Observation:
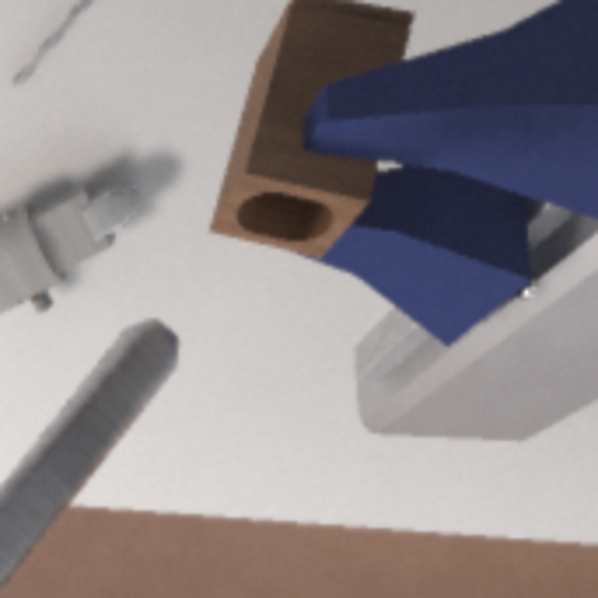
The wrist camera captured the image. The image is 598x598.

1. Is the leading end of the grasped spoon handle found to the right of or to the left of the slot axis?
Left
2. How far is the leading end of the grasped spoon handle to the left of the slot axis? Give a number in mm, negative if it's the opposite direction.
14.2
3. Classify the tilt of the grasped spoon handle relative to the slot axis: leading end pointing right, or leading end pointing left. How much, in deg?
20.2° right
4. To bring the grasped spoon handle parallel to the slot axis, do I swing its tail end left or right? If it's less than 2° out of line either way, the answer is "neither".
Right
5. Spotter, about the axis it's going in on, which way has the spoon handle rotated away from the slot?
Clockwise
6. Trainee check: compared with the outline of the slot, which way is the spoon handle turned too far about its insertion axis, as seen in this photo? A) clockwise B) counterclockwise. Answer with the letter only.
A
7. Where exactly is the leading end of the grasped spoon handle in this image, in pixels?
[163, 332]
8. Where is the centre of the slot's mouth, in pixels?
[283, 217]
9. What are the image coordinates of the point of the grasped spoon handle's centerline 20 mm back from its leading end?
[94, 419]
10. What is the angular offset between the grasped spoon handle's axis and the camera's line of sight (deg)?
58.6
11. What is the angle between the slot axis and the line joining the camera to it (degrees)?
50.3
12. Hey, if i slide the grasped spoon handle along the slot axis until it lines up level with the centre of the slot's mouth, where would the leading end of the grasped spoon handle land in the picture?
[201, 199]
